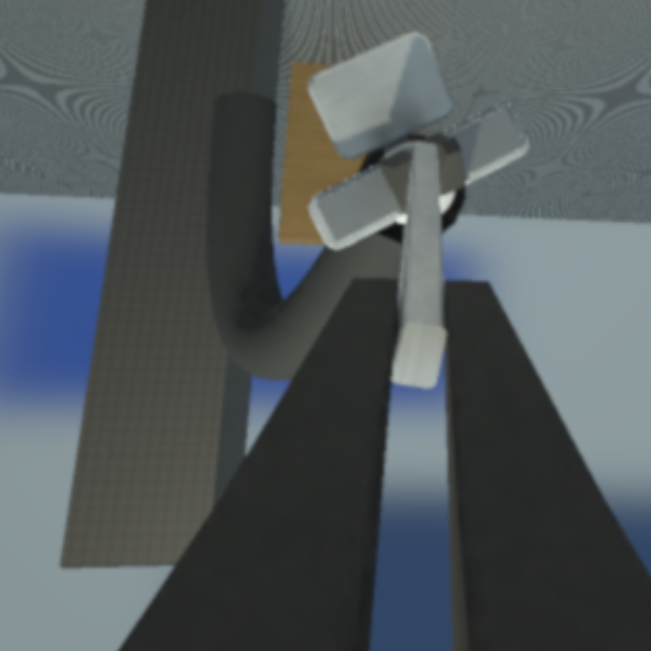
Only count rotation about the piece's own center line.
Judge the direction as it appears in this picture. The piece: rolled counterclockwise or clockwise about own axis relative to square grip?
Clockwise
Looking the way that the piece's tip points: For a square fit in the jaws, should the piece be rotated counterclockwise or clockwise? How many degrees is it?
8° counterclockwise
